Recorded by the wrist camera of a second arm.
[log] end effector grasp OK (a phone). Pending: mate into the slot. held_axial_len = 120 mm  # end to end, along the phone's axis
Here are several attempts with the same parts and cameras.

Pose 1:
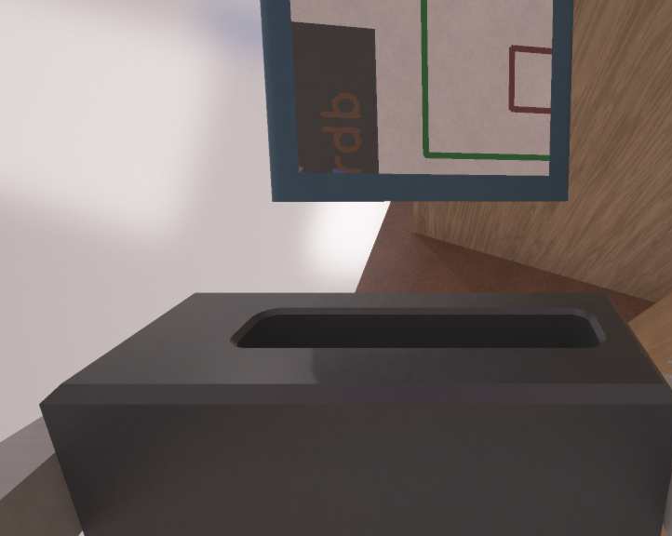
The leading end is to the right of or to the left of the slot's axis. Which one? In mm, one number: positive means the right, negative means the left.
2
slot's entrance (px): [421, 326]

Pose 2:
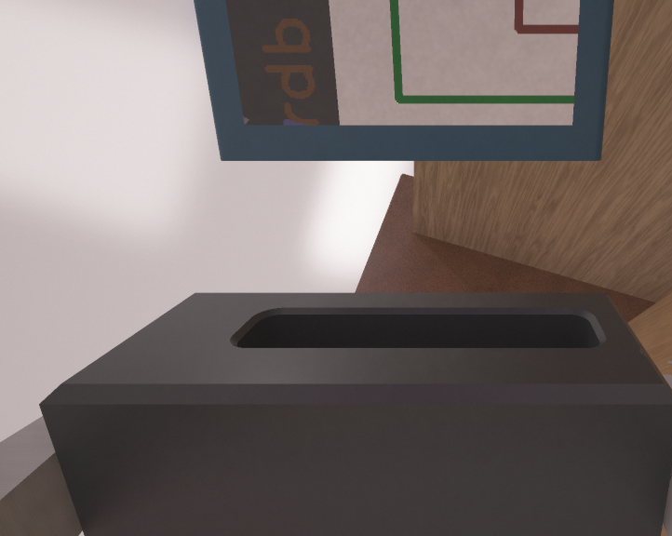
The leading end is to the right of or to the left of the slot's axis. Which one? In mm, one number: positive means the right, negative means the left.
0
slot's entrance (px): [421, 326]

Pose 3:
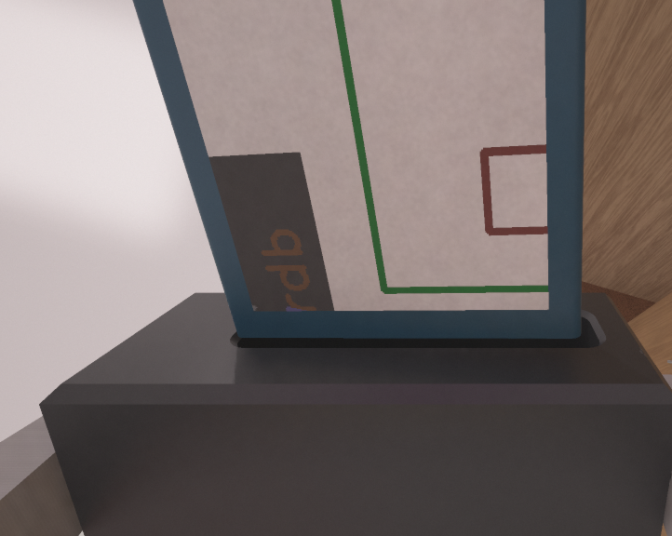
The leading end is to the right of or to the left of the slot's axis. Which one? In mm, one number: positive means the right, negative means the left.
-2
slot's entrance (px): [421, 326]

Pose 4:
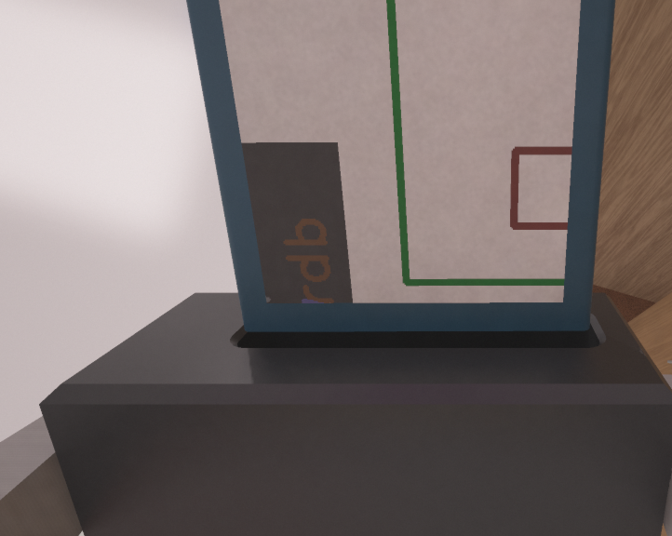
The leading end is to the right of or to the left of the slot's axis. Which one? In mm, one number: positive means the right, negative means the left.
0
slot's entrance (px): [421, 326]

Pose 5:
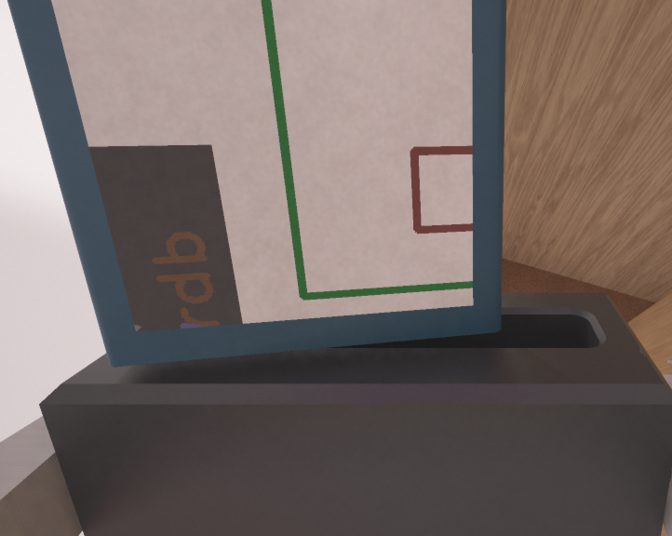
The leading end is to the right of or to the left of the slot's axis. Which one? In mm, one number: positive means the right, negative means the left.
-16
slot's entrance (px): [421, 326]

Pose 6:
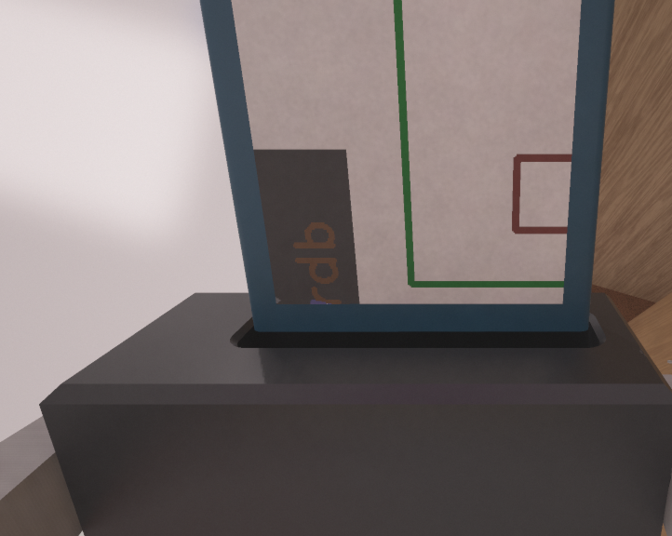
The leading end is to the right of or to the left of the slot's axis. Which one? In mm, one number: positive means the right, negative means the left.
0
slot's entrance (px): [421, 326]

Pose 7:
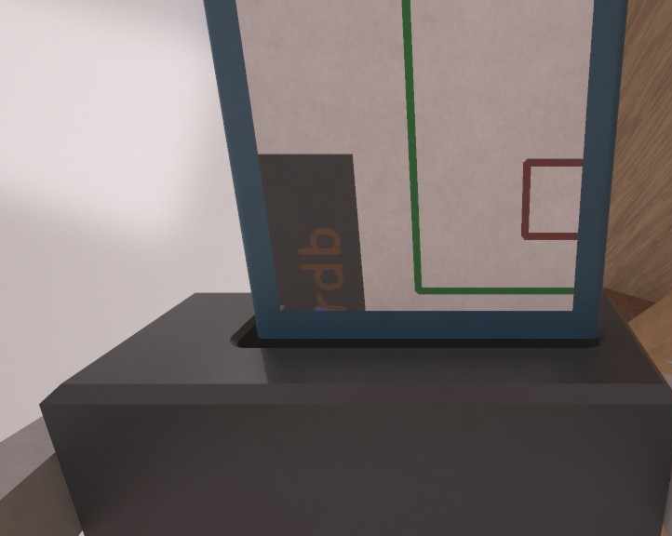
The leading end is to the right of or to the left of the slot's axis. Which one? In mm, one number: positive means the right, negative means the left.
2
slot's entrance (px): [421, 326]

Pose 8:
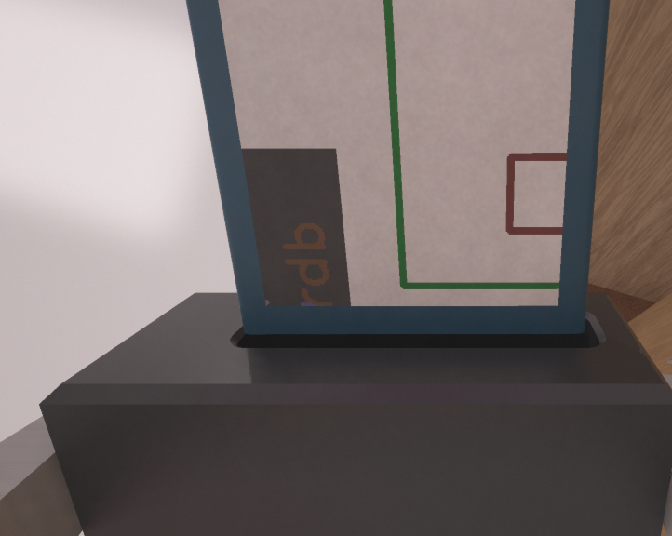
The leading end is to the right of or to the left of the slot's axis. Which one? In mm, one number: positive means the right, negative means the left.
-1
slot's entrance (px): [421, 326]
